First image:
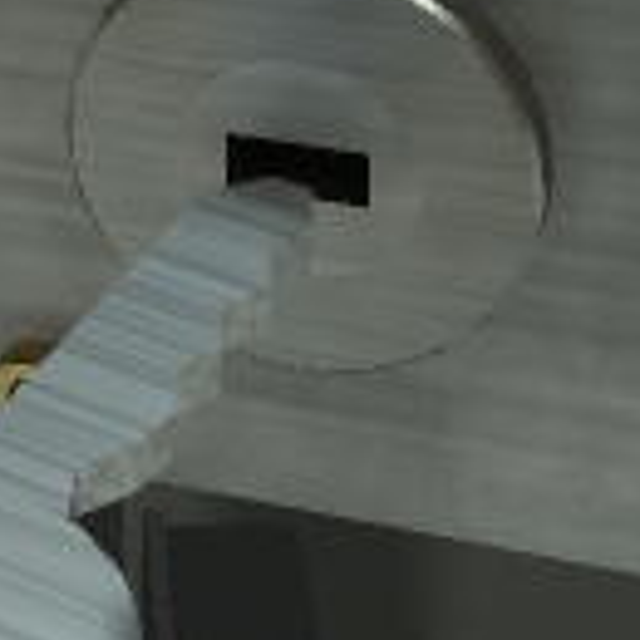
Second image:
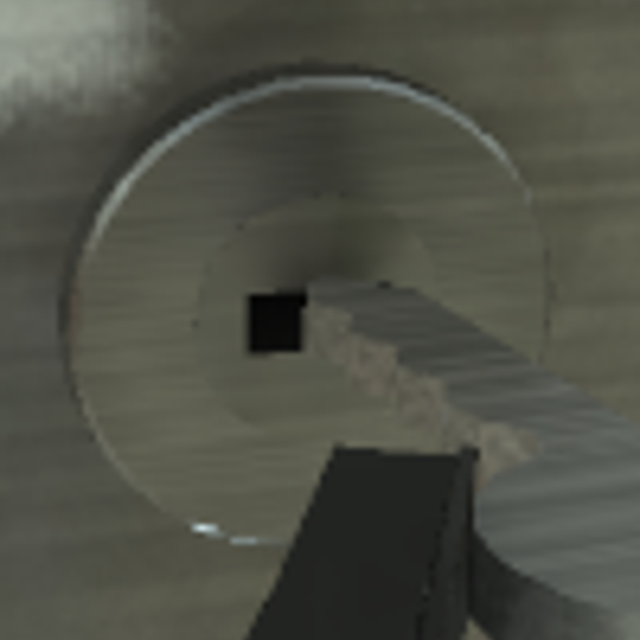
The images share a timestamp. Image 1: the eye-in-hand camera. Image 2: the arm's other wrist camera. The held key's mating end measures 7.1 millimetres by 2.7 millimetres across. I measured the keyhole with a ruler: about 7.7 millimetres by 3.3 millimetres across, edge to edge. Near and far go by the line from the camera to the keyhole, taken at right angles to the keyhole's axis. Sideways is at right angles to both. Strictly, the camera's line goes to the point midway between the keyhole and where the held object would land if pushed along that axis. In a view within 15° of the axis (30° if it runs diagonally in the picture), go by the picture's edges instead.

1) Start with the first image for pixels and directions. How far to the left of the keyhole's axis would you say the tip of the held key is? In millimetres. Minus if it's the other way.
-1
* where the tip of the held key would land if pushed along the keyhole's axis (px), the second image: [317, 296]

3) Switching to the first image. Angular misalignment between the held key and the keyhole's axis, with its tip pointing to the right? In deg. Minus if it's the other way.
10

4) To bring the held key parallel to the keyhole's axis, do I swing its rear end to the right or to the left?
right
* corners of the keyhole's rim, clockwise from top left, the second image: [245, 295], [391, 282], [391, 341], [246, 355]
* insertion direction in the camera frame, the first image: [0.29, -0.40, 0.87]
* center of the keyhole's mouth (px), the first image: [297, 169]
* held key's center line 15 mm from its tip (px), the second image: [468, 397]
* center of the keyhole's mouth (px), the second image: [319, 318]
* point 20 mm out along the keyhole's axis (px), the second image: [436, 460]
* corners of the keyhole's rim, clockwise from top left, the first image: [225, 131], [369, 153], [368, 207], [226, 185]
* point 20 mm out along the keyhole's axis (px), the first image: [178, 405]
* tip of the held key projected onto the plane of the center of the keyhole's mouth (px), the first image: [298, 190]

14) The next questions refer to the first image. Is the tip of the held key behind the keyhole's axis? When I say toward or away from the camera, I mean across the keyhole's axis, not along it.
yes

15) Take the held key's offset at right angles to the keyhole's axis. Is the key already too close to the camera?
No
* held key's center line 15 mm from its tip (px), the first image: [147, 367]
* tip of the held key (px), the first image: [291, 204]

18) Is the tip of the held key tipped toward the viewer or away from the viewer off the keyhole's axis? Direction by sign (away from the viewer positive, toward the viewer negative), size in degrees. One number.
-5

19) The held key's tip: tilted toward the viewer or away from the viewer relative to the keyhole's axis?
toward
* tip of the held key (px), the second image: [324, 304]

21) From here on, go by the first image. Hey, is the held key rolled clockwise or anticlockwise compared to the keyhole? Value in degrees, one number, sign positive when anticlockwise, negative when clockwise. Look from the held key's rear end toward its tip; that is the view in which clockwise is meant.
-3
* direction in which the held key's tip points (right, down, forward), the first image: [0.47, -0.38, 0.80]

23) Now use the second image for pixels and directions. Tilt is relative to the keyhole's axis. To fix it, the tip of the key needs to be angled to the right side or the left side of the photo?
It needs to be angled to the right side.

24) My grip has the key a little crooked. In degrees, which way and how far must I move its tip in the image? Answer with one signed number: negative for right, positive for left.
-11°

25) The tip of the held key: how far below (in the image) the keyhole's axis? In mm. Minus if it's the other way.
-1

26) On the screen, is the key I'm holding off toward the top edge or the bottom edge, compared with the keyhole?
top
